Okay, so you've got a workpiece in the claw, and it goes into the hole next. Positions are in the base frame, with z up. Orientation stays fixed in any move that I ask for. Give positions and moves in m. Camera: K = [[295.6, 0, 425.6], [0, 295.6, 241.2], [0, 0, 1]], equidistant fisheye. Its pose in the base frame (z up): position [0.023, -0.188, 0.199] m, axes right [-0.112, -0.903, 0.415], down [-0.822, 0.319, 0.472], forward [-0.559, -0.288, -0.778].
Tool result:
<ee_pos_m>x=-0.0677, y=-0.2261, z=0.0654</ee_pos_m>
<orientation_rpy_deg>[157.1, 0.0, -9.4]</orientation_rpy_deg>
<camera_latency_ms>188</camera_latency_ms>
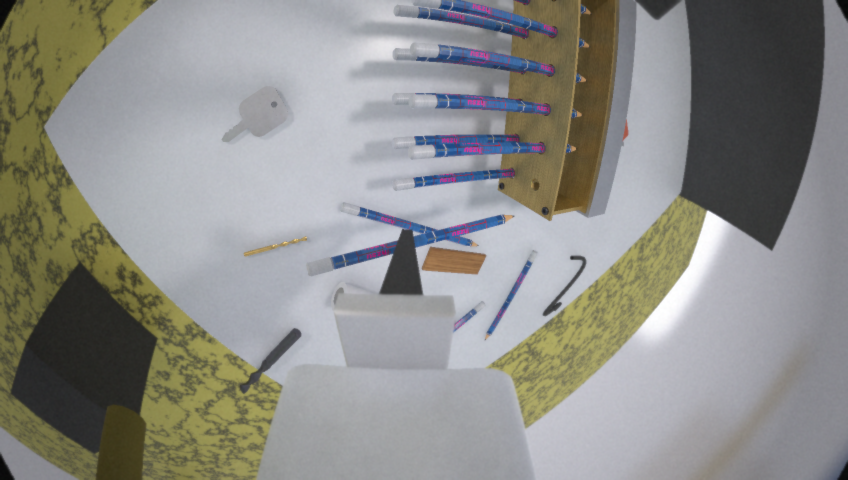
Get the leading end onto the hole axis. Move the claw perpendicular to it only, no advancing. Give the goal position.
x=-0.0481, y=-0.2292, z=0.0612
